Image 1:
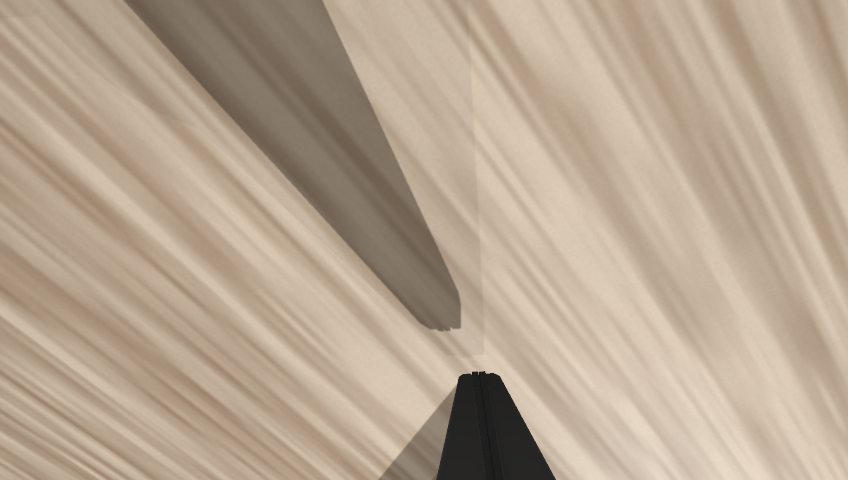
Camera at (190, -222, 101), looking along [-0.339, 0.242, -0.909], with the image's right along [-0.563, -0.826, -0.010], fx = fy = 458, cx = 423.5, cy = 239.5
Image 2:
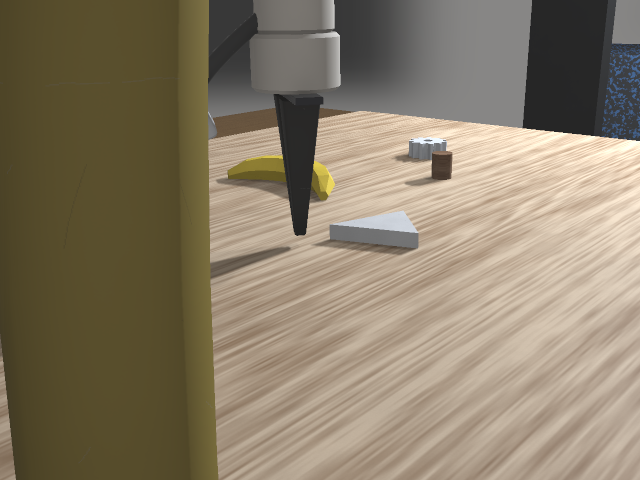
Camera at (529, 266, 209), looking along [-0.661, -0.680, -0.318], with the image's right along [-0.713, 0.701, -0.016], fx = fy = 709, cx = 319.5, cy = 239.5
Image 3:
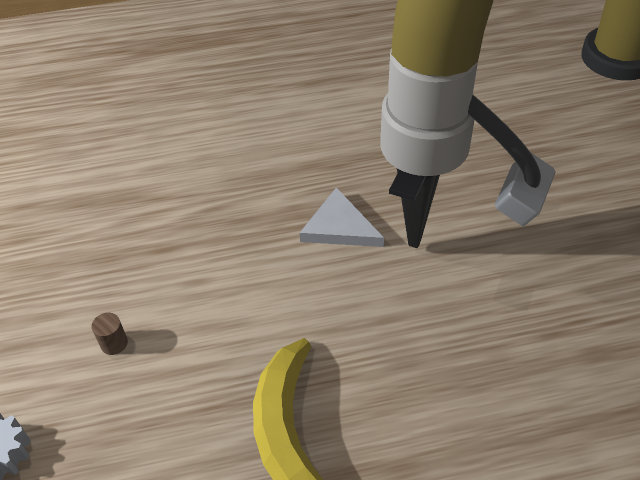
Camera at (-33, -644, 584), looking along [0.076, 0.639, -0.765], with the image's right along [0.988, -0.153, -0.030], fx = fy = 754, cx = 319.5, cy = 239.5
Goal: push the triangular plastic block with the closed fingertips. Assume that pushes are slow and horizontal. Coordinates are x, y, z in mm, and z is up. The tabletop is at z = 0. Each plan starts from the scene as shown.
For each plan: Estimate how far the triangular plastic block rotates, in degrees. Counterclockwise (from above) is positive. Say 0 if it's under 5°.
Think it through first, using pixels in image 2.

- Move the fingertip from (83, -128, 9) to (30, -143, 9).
Center of mass: (383, 229)
Path: (370, 241) to (396, 224)
Looking along the push, its line passes 6 mm right of the center of mass.
Pushing on the right turns it counterclockwise.
Answer: 35

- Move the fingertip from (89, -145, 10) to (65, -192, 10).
Center of mass: (383, 229)
Path: (352, 236) to (333, 220)
Looking along the push, its line passes 38 mm left of the center of mass.
Pushing on the left turns it clockwise.
Answer: -31

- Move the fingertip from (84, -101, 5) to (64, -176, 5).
Center of mass: (383, 229)
Path: (394, 251) to (346, 228)
Looking along the push, its line passes 24 mm left of the center of mass.
Pushing on the left turns it clockwise.
Answer: -30

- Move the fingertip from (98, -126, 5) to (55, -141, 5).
Center of mass: (383, 229)
Path: (361, 249) to (380, 234)
Looking along the push, its line passes 1 mm right of the center of mass.
That leaves almost no lever to turn it.
Answer: 0

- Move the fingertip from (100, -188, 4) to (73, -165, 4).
Center of mass: (383, 229)
Path: (310, 235) to (348, 234)
The line of the push goes through the center of mass.
That leaves almost no lever to turn it.
Answer: 0

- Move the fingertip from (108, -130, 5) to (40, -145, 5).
Center of mass: (383, 229)
Path: (350, 251) to (388, 230)
Looking along the push, its line passes 1 mm right of the center of mass.
That leaves almost no lever to turn it.
Answer: 0
